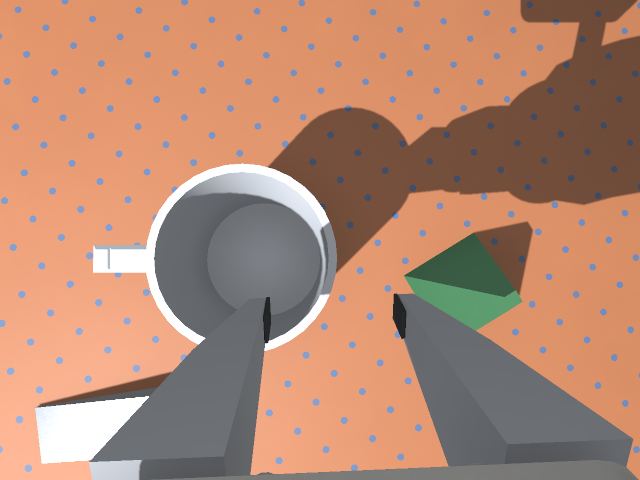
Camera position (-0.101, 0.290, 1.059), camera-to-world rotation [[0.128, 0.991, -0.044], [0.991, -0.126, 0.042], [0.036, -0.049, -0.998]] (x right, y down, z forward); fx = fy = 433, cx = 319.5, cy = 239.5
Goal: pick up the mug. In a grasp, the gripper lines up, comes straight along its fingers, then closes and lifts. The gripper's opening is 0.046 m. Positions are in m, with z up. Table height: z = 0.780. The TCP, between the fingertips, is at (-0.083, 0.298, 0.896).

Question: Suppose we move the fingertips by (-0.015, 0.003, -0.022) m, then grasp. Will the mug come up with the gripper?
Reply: Yes

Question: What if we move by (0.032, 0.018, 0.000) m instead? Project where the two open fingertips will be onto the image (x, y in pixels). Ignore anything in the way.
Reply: (330, 388) and (452, 384)
